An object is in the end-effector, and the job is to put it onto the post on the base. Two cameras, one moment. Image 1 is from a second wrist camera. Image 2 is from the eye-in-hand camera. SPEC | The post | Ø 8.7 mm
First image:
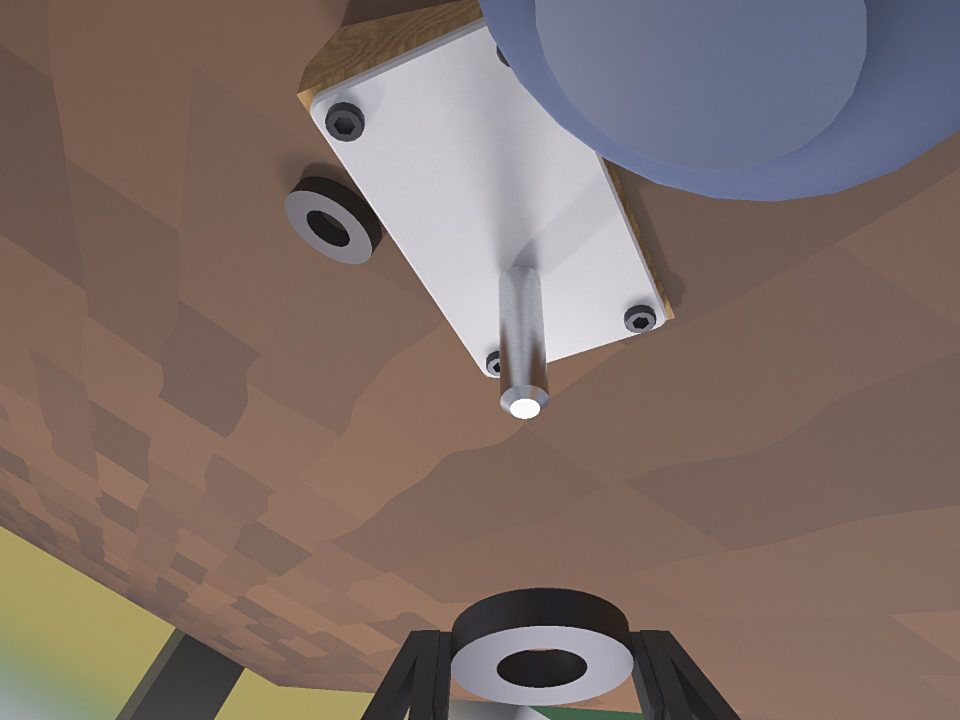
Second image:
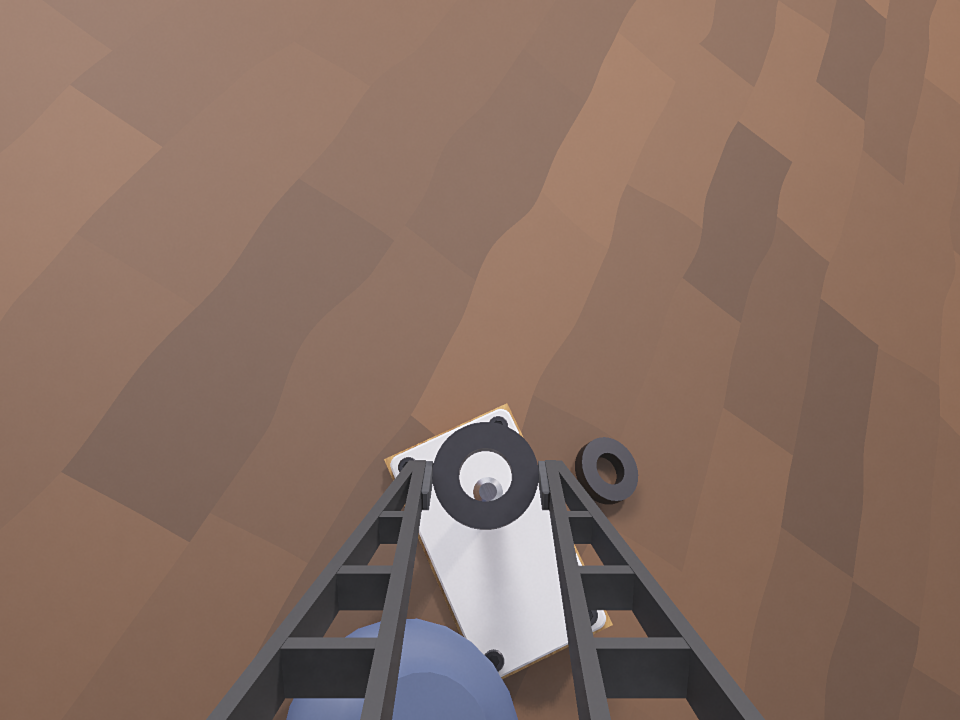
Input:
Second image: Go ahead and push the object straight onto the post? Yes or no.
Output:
Yes. It's lined up and straight, so push it straight on.

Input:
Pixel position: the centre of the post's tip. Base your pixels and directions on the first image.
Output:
[525, 408]

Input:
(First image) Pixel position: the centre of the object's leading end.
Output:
[539, 630]

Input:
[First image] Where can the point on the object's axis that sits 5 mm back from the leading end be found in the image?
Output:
[541, 665]

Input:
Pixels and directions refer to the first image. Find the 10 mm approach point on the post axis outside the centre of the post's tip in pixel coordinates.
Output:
[527, 453]

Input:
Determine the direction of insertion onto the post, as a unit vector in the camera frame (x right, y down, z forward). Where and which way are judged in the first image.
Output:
[0.00, -0.71, 0.70]

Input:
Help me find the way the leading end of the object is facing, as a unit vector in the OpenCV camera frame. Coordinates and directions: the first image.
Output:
[-0.01, -0.72, 0.70]

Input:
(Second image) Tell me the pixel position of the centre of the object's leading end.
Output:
[485, 477]

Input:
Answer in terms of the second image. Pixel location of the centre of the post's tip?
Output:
[488, 491]

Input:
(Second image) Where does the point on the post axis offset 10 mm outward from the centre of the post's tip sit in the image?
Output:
[488, 488]

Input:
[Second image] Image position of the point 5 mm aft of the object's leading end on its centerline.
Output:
[485, 474]

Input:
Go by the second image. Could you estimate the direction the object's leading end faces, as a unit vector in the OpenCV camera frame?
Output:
[0.01, 0.25, 0.97]

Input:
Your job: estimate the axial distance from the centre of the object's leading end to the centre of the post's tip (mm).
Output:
41.8 mm

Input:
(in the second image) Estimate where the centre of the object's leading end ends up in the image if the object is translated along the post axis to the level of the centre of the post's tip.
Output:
[485, 492]

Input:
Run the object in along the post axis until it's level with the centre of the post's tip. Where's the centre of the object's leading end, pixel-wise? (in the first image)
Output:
[529, 407]

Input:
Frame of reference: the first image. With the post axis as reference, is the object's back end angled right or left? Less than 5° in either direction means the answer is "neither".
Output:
neither
